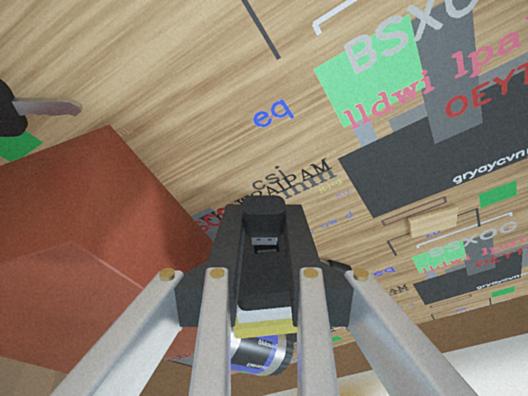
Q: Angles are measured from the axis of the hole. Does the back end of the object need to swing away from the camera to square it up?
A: Yes
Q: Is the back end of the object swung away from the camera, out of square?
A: No
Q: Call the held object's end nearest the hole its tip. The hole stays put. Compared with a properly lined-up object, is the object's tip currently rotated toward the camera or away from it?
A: The tip is rotated 7° away from the camera.
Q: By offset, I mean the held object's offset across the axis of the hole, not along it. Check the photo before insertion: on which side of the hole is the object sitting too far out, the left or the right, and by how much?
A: The left, 1.4 mm
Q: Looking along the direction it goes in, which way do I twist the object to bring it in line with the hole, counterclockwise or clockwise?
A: Twist it 6° counterclockwise.
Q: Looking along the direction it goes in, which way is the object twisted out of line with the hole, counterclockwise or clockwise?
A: It's twisted 6° clockwise out of line.
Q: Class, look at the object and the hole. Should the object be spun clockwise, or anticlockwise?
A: anticlockwise
